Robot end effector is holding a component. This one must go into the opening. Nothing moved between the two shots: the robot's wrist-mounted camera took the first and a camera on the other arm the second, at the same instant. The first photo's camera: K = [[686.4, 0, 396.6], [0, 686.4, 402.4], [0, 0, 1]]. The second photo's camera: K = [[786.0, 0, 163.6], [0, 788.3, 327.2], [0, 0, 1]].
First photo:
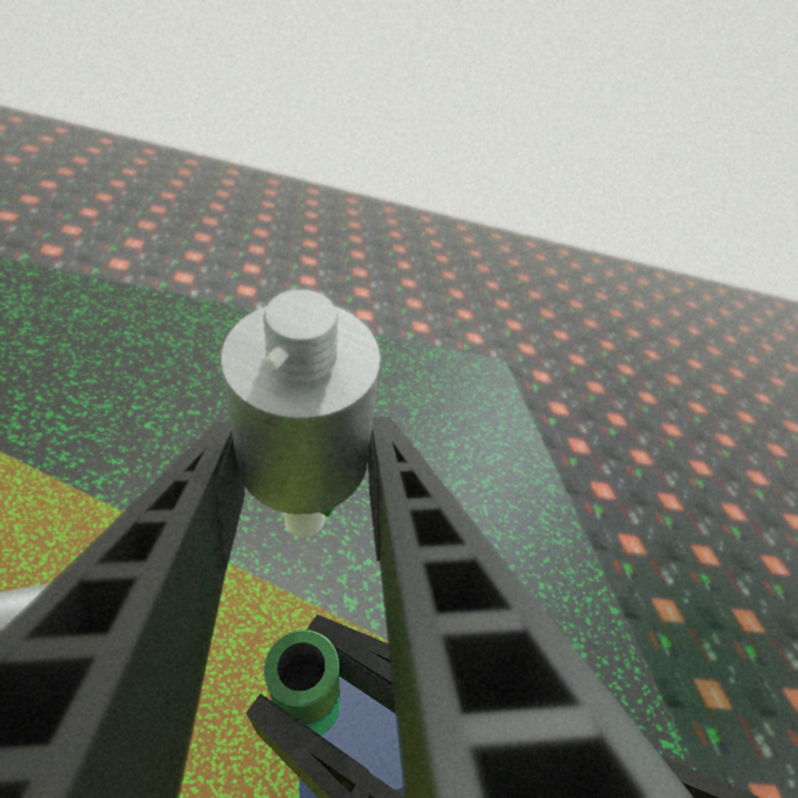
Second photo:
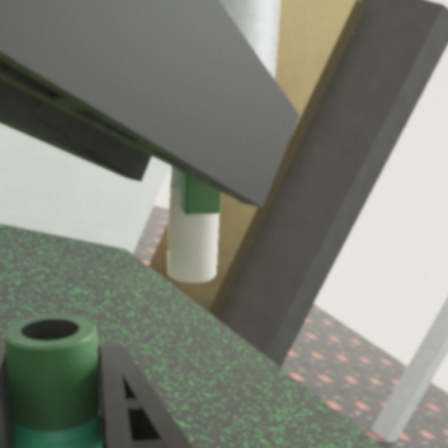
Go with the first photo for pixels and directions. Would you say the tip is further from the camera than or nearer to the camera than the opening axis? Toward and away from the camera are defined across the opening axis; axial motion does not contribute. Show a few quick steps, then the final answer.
The first photo: tip at (304, 520), opening at (301, 666)
The second photo: tip at (191, 274), opening at (50, 329)
Let g be the gap along the axis, d the offset away from the first photo's camera, and s the offset to the right in the first photo
s ≈ 4.6 mm
In the first photo it looks 30.0 mm out along the axis: 0.3 g + 0.95 d - 0.05 s = 30.0
In the second photo it looks 8.4 mm out along the axis: 0.93 g + 0.24 d - 0.28 s = 8.4
Solving: g = 2.4 mm, d = 31.1 mm
Answer: Further
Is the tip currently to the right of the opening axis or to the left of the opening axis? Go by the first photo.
Right
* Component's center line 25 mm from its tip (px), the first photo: (303, 458)
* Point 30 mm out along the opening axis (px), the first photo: (291, 609)
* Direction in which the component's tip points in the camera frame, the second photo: [-0.02, 0.91, 0.40]
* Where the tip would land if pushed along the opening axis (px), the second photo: (191, 286)
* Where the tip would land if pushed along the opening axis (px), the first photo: (305, 525)
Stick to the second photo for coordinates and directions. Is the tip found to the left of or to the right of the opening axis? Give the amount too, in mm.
24.7 mm right
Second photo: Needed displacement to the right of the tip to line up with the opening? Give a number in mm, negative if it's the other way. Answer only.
-24.7
